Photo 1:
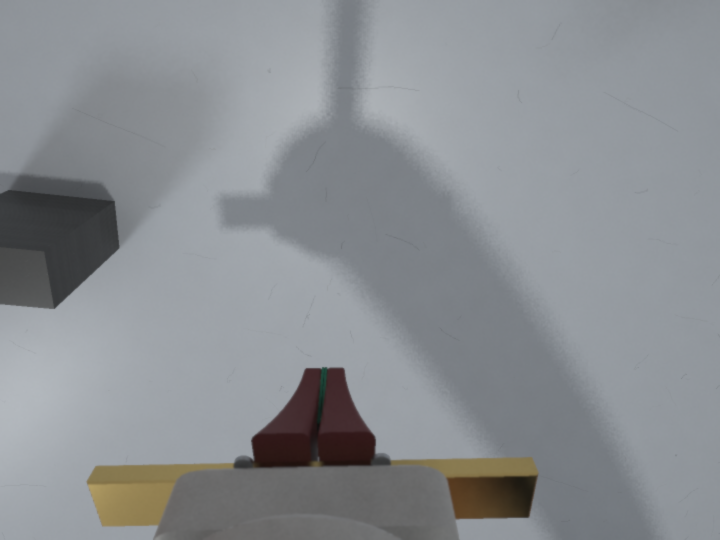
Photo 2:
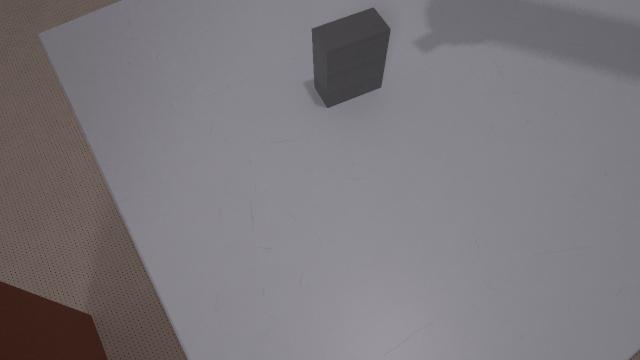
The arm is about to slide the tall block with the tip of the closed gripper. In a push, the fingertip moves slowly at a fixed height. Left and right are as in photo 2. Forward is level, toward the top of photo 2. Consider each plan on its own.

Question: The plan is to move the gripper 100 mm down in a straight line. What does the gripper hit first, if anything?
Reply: Nothing

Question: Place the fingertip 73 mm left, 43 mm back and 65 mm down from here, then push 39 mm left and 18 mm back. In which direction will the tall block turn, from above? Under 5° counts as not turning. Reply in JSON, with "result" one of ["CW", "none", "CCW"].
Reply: {"result": "CW"}

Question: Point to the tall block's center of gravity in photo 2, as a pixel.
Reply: (349, 60)
